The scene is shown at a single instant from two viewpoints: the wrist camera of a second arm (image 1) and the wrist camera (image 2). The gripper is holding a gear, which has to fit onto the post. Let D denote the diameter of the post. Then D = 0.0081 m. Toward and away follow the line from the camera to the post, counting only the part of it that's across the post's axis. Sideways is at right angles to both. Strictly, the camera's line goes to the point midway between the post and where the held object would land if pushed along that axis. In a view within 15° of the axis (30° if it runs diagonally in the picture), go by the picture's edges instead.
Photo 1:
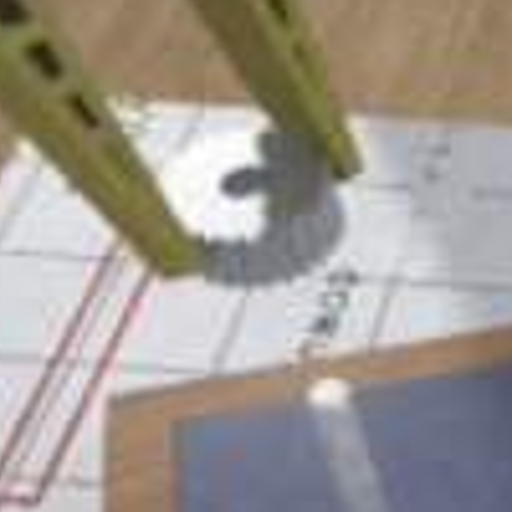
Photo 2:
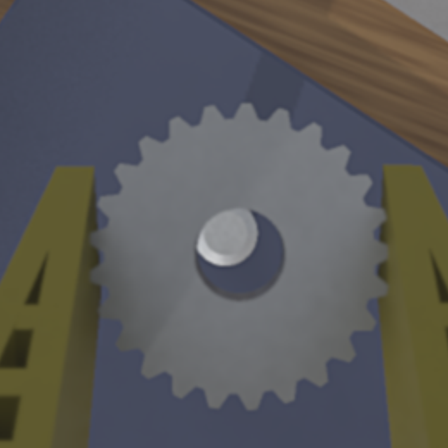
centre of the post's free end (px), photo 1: (326, 390)
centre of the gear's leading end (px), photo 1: (262, 233)
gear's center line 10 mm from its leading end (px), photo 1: (246, 188)
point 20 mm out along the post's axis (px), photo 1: (301, 318)
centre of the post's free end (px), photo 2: (225, 233)
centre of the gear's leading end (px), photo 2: (239, 249)
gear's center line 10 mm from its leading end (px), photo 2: (239, 254)
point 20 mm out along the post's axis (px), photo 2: (224, 239)
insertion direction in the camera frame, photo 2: [0.00, 0.14, 0.99]
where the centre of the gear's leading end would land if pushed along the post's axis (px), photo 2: (238, 235)
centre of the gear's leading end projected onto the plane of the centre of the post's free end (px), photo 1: (318, 394)

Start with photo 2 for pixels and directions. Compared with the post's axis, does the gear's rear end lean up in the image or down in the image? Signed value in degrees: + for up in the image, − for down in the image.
0

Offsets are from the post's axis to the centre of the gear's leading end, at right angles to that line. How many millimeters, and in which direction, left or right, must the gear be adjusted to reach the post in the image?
1.7 mm, left
